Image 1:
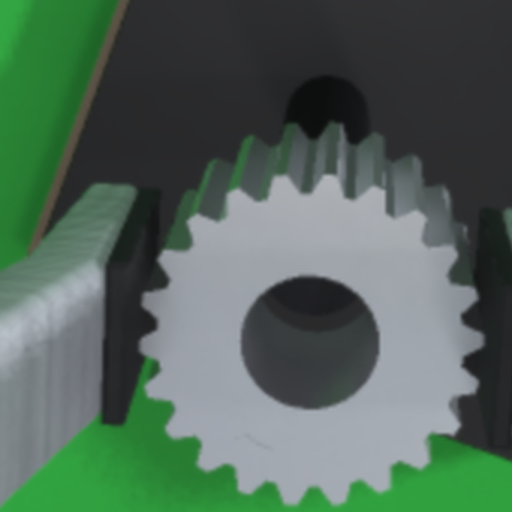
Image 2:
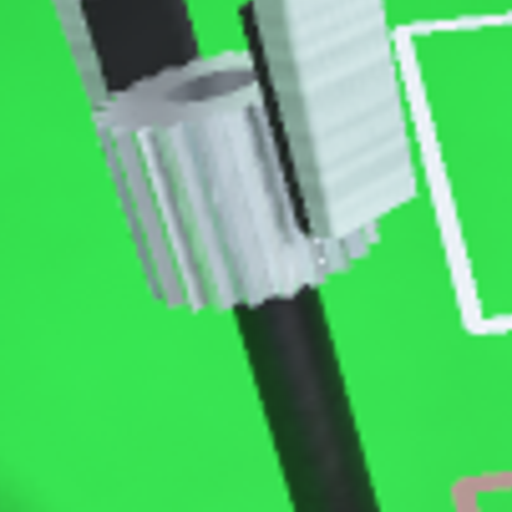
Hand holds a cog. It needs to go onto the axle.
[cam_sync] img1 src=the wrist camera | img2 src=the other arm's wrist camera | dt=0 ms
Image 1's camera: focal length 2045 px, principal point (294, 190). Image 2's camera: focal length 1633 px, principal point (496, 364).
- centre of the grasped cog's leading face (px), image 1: (317, 272)
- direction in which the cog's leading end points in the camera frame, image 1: [0.04, -0.22, 0.97]
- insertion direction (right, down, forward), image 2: [0.20, 0.88, 0.44]
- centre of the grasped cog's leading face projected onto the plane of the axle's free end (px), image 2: (273, 289)
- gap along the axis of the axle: 4 mm
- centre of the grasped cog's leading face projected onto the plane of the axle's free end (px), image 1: (318, 261)
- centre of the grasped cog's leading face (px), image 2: (264, 257)
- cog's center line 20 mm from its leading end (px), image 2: (216, 92)
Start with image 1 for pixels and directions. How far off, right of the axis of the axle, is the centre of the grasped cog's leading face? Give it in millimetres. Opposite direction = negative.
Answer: 0
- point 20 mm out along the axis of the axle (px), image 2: (226, 127)
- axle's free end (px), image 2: (272, 288)
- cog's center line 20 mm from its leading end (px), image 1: (310, 339)
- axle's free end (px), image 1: (315, 260)
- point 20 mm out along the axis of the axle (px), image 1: (310, 324)
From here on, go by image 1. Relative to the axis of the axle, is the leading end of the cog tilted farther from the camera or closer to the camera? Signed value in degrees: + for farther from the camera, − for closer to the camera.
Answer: 0
